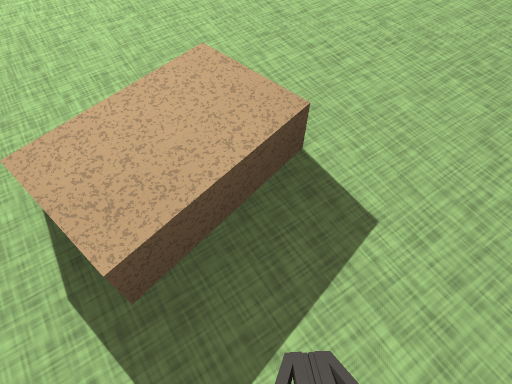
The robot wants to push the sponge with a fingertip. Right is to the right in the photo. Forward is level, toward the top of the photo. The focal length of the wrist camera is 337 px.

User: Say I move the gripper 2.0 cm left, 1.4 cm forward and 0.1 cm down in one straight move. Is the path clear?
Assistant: Yes

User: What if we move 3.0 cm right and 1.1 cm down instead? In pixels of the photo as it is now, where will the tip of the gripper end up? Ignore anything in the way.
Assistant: (401, 363)
